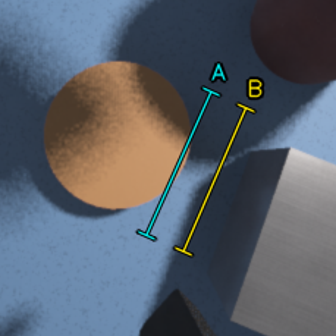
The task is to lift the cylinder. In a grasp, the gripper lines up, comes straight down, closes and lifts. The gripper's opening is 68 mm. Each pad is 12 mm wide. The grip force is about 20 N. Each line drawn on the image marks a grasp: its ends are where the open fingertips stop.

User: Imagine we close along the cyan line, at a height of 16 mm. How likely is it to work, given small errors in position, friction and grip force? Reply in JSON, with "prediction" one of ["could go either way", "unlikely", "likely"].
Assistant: {"prediction": "unlikely"}
